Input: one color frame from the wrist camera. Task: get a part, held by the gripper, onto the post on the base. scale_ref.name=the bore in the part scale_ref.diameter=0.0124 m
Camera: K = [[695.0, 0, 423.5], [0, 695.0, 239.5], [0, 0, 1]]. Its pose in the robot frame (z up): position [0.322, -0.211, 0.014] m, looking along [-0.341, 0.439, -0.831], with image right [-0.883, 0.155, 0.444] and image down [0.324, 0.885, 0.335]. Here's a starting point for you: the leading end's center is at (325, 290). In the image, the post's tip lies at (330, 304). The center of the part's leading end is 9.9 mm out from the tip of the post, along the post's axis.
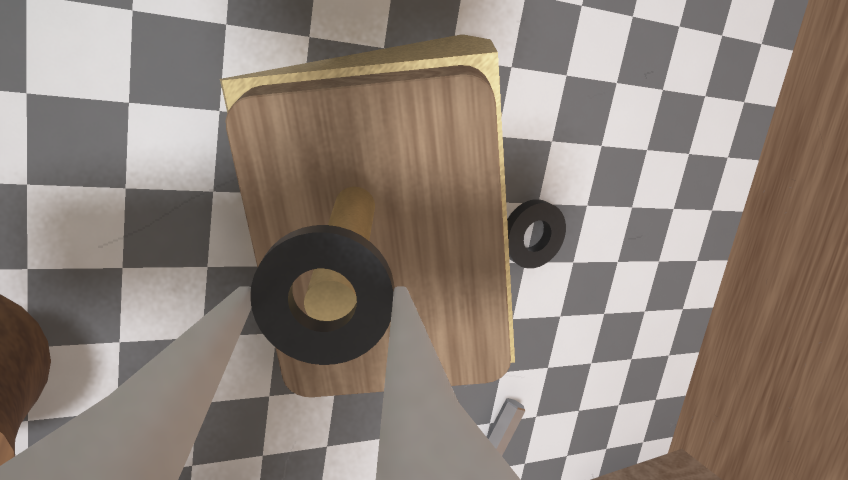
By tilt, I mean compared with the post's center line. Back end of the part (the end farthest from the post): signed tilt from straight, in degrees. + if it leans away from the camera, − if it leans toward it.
-7°
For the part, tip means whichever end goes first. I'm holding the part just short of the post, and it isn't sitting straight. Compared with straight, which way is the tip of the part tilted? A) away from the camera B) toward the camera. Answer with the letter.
A
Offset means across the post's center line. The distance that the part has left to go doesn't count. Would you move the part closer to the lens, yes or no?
No
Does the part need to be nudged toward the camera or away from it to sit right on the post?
Away from it
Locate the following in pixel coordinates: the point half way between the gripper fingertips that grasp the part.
(323, 294)
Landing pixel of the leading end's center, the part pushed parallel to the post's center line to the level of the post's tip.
(332, 266)
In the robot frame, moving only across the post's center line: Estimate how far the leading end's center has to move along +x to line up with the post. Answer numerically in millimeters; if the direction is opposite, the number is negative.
1.9
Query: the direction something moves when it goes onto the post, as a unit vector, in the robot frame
[-0.45, 0.03, -0.89]
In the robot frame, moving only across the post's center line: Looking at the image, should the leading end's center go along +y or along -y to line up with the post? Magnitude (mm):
+y, 8.5 mm
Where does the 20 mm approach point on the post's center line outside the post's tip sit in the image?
(317, 360)
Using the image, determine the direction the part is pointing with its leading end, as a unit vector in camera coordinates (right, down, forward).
[-0.02, -0.30, 0.95]
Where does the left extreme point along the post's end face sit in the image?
(304, 298)
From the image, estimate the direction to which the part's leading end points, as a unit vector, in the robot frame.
[-0.41, 0.15, -0.90]
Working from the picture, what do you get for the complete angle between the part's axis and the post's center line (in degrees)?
7 degrees
